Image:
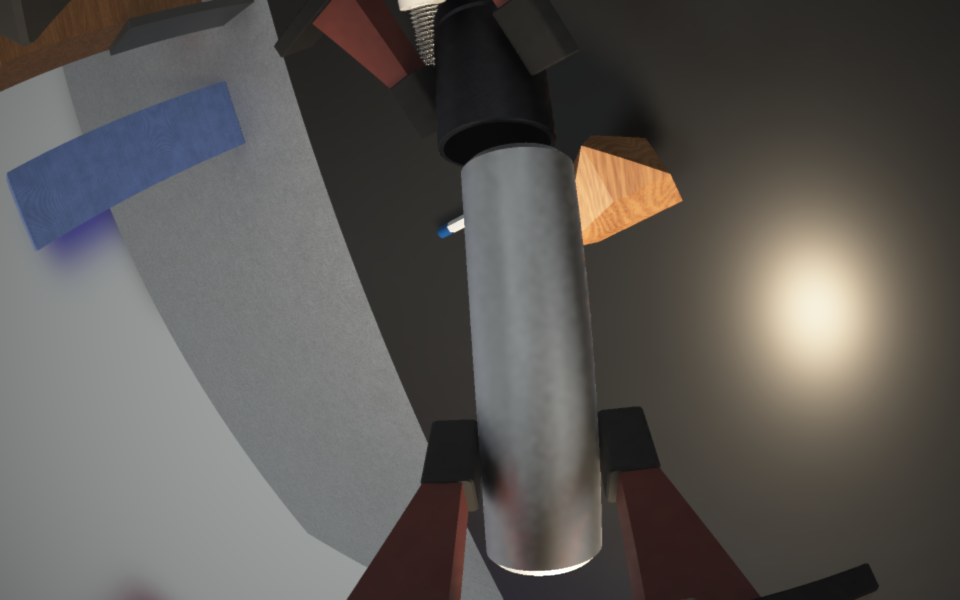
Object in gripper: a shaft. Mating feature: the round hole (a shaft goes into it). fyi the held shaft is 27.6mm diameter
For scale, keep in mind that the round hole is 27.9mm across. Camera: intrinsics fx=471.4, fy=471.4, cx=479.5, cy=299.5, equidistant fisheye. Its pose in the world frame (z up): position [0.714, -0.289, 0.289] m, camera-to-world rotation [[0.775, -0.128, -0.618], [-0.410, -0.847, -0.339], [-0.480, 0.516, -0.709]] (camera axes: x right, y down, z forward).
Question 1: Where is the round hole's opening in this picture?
(497, 147)
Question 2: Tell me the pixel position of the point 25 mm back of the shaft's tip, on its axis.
(525, 262)
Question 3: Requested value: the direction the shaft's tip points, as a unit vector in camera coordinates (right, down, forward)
[-0.07, -0.99, 0.12]
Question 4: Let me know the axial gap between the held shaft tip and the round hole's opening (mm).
6.7
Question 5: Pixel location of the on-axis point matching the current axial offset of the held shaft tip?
(499, 170)
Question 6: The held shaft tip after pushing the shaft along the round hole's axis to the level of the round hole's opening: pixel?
(514, 139)
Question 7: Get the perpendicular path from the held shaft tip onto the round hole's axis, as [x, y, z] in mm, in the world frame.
[-5.8, -0.4, -0.7]
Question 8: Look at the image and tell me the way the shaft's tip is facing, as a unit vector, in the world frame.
[0.00, 0.83, -0.56]
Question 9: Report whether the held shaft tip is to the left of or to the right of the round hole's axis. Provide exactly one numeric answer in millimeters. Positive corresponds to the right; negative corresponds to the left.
4.4
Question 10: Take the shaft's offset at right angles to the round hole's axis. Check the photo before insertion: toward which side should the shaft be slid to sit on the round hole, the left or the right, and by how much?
The left, 4.4 mm
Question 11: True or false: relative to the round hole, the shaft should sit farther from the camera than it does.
True
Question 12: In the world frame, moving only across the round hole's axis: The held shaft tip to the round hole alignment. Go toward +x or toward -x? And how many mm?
5.8 mm -x
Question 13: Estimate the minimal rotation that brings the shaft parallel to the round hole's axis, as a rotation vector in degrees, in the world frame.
[0, 0, 0]
